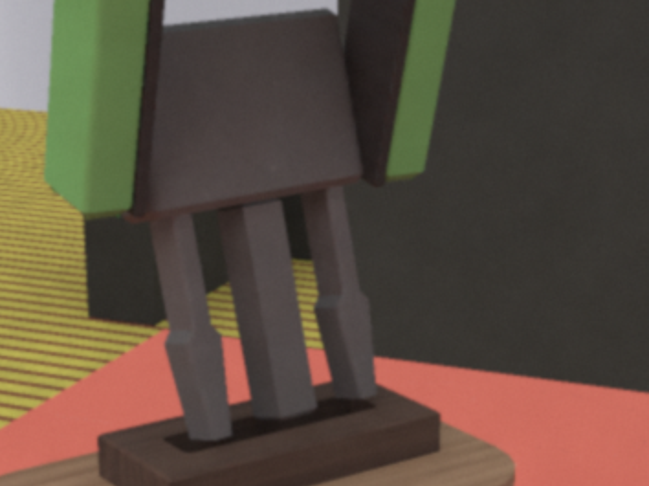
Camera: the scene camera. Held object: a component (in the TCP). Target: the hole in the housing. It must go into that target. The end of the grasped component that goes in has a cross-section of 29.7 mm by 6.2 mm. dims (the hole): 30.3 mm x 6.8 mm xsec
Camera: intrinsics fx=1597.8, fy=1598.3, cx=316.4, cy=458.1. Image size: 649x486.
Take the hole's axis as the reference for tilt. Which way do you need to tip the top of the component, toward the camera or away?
toward
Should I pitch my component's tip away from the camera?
Yes.
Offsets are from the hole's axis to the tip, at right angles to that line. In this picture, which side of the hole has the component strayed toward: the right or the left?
It has strayed toward the right.
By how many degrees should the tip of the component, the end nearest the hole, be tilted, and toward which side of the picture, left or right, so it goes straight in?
10° to the left
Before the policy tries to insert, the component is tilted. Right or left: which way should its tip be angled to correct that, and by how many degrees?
Left, 10 degrees
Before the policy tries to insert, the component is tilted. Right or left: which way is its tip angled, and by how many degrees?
Right, 10 degrees
